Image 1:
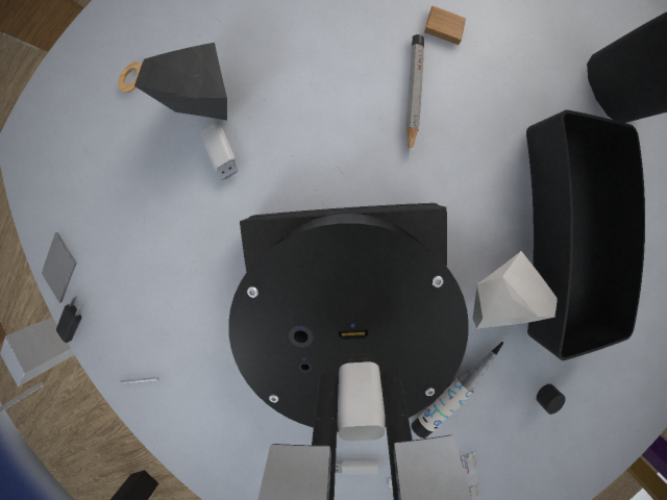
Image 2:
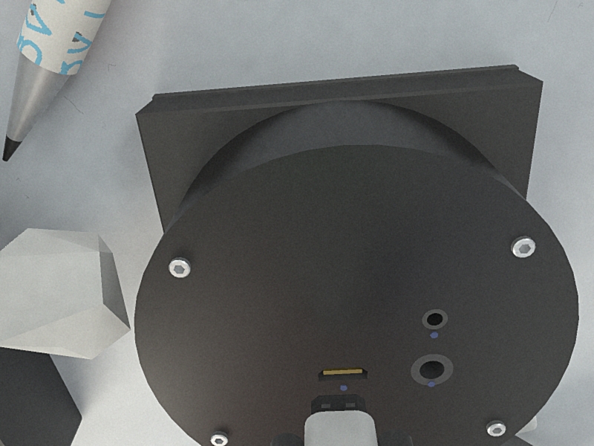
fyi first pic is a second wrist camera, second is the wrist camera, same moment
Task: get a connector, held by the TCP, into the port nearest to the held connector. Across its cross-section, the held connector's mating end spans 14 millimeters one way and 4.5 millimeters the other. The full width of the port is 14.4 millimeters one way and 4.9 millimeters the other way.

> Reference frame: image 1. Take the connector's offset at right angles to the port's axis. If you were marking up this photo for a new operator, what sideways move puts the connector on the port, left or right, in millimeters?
Left, 2.0 mm
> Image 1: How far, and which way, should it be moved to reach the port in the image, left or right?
2.0 mm left
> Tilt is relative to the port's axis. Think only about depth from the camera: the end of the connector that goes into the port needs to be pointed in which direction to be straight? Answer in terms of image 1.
Away from the camera
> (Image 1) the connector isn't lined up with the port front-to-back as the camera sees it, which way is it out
back, away from the camera
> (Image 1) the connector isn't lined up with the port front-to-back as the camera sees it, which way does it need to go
forward, toward the camera
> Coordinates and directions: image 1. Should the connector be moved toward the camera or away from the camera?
toward the camera
